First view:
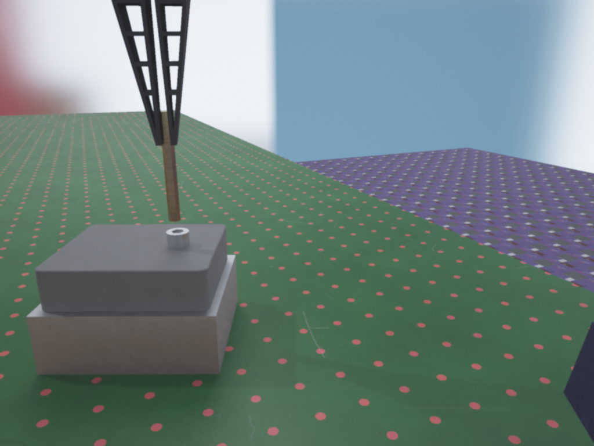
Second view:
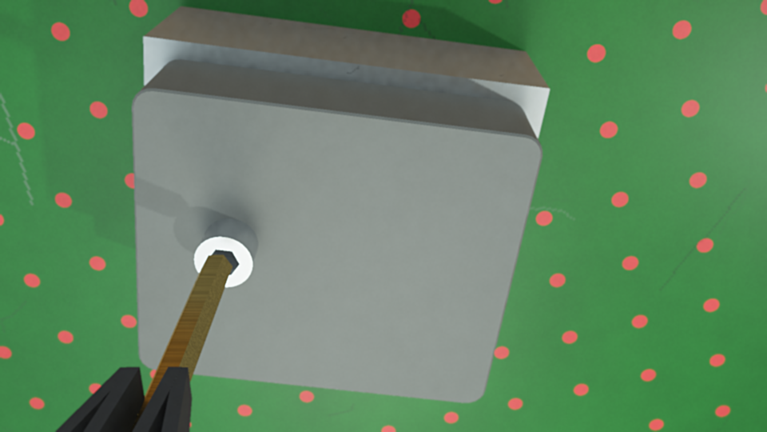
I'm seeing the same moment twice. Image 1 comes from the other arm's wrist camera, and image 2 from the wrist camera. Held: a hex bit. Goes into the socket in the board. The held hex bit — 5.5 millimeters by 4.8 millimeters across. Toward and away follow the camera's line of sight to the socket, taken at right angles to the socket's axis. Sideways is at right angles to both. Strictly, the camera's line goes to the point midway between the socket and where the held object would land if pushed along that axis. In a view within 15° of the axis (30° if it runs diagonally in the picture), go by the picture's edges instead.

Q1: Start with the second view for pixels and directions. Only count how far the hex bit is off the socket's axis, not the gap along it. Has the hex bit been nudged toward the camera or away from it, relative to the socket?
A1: Toward it
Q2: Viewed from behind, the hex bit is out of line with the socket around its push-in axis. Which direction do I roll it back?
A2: Clockwise
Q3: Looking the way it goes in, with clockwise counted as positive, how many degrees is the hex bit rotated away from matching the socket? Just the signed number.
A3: -7
